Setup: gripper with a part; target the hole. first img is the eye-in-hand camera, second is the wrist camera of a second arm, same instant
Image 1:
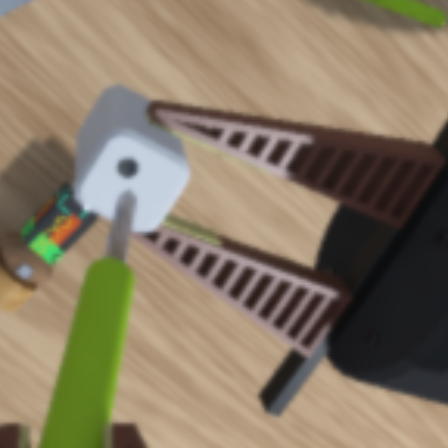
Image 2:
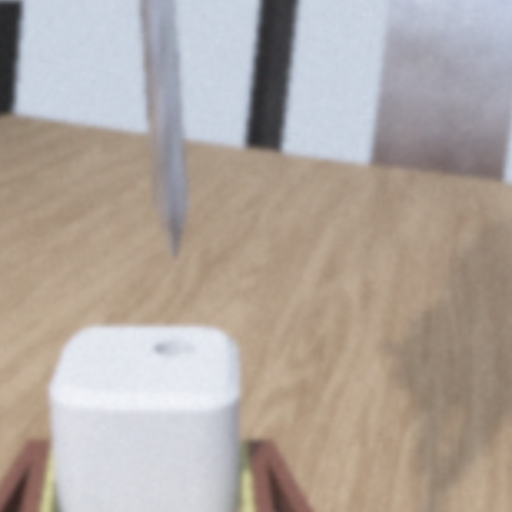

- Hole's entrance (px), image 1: [127, 168]
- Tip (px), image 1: [129, 188]
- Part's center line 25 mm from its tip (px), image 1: [117, 246]
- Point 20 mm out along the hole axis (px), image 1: [131, 208]
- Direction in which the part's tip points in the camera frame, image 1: [0.09, -0.31, 0.95]
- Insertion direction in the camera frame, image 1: [-0.04, -0.31, 0.95]
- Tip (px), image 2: [174, 256]
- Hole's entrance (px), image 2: [173, 348]
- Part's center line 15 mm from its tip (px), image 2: [165, 127]
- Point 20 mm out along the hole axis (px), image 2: [172, 185]
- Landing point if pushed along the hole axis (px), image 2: [175, 347]
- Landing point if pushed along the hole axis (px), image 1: [127, 167]
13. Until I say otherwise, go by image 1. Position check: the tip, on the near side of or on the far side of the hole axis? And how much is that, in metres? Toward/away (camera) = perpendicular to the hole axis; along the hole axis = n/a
0.000 m
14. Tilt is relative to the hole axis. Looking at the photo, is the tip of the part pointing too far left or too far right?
It's pointing too far right.
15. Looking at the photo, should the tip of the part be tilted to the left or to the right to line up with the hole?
To the left.
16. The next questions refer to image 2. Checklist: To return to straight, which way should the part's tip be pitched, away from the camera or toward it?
The tip should be pitched 6.7° away from the camera.
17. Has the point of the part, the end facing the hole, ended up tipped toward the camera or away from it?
Toward the camera
